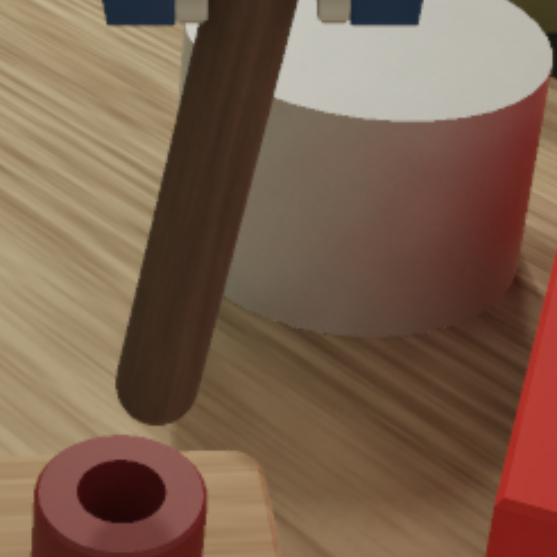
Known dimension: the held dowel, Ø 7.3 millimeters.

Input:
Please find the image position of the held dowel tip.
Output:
(149, 415)

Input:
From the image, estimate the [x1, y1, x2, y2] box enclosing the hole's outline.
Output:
[76, 460, 165, 523]

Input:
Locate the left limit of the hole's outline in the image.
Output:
(76, 488)

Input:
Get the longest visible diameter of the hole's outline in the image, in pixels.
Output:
89 px

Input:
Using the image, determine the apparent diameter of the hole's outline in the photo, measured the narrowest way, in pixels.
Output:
63 px

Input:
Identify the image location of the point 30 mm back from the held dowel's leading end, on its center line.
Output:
(223, 111)

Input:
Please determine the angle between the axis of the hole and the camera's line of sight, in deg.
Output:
48.2°

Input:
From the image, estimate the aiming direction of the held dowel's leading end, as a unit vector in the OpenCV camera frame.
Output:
[-0.22, 0.92, 0.31]

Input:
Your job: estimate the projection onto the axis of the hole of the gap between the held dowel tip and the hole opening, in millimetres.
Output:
6.1 mm

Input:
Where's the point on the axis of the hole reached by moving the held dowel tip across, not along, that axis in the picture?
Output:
(125, 434)

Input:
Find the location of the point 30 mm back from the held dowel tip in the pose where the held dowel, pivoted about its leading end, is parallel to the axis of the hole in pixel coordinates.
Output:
(172, 110)

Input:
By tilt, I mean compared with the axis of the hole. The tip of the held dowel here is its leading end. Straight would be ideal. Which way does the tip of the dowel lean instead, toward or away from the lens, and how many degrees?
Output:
Toward the lens, 1.8°

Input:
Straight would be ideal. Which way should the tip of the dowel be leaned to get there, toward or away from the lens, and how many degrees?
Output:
Away from the lens, 1.8°

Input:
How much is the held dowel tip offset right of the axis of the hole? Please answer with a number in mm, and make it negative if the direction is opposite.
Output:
+1.9

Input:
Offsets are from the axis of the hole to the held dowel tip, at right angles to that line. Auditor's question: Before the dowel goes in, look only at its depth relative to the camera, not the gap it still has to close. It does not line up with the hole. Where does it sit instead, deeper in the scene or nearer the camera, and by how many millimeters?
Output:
Deeper in the scene, 2.5 mm

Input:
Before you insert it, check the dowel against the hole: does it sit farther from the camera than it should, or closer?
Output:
Farther
